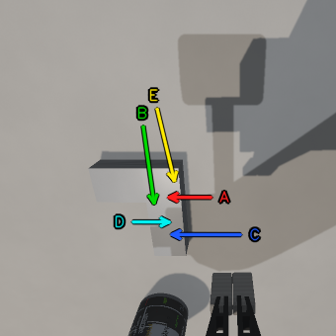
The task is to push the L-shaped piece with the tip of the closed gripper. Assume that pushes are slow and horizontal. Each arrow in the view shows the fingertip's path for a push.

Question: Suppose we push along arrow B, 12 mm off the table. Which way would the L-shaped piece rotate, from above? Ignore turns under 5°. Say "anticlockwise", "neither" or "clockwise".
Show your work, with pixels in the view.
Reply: The push goes from (143, 126) to (154, 203).
In the view, it goes mostly down.
The center of mass is at (153, 200).
The push's line passes through the center of mass.
Pushing down, through the center of mass, slides it with almost no turn.
Answer: neither
